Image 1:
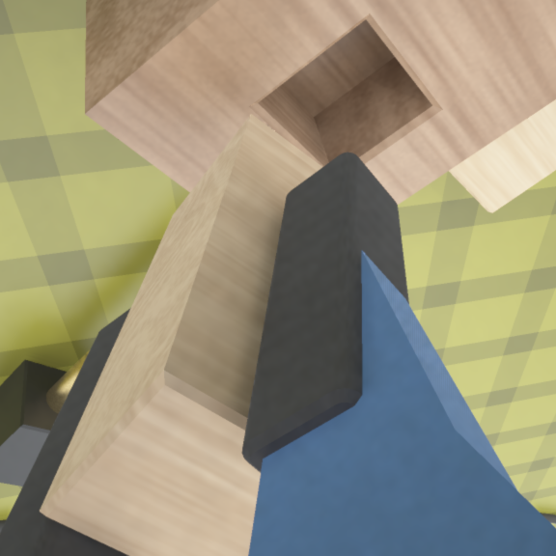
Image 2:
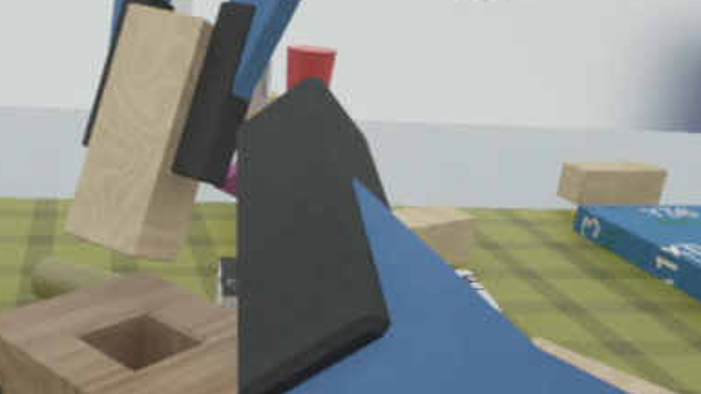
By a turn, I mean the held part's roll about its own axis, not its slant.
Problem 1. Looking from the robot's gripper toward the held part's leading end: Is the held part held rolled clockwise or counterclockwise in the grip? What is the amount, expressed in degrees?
counterclockwise, 13°
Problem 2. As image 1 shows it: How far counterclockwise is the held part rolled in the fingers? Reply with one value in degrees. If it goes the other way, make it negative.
13
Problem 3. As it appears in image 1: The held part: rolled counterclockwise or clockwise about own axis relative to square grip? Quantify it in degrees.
counterclockwise, 13°
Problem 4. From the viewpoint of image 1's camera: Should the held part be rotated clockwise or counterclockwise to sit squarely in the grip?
clockwise
